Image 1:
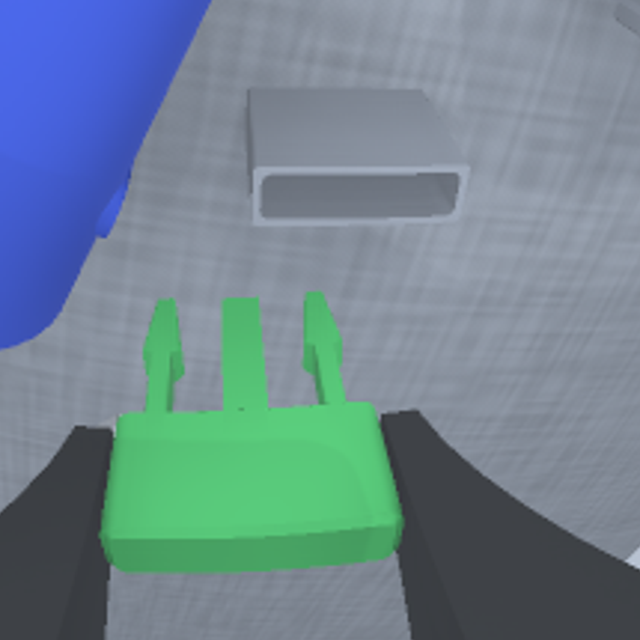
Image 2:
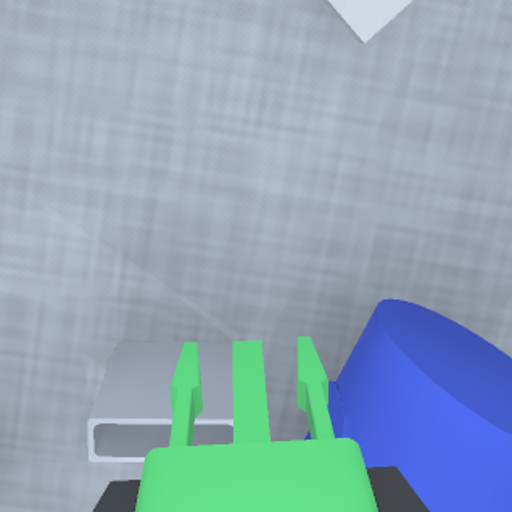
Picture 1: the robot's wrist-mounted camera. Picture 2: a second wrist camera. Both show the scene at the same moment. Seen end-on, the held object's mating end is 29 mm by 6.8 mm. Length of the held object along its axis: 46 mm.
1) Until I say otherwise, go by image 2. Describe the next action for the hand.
Tilt the held object's rear end 4.2° towards the camera, pivoting on its tip. Turn it 4.2° clockwise, as seen from its rear end. Shift the held object 16.2 mm left and 22.2 mm away from the camera. Then push it straight in.
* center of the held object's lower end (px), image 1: x=240, y=312
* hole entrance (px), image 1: x=361, y=196
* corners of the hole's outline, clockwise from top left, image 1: x=261, y=174, x=462, y=172, x=453, y=215, x=259, y=219
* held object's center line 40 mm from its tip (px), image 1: x=251, y=513
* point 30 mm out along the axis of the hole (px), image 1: x=405, y=336
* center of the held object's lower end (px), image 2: x=247, y=353
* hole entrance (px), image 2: x=164, y=440
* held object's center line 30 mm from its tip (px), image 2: x=254, y=488
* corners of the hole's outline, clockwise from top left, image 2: x=93, y=423, x=235, y=424, x=234, y=457, x=94, y=456
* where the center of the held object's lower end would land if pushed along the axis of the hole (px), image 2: x=247, y=349
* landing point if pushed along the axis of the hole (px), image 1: x=240, y=306
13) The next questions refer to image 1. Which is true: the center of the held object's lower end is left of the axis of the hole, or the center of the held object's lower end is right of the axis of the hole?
left
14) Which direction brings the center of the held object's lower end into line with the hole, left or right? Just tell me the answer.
right
